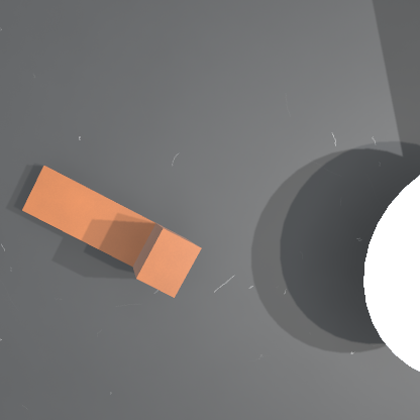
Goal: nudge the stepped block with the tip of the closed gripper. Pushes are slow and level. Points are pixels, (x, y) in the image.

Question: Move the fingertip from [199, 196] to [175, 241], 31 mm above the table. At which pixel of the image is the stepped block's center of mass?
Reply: [129, 238]

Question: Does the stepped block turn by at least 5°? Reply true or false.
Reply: true
